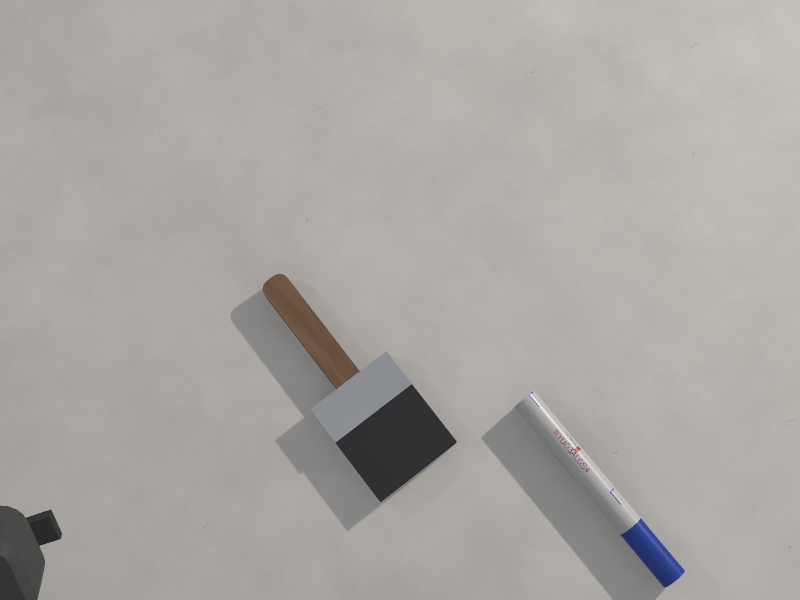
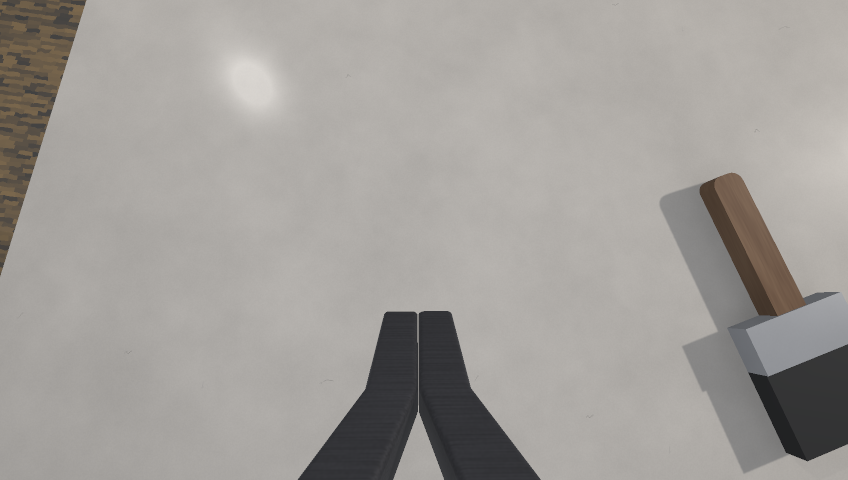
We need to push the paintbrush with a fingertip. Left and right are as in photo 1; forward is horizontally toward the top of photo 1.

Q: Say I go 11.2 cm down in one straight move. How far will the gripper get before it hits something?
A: About 10.6 cm
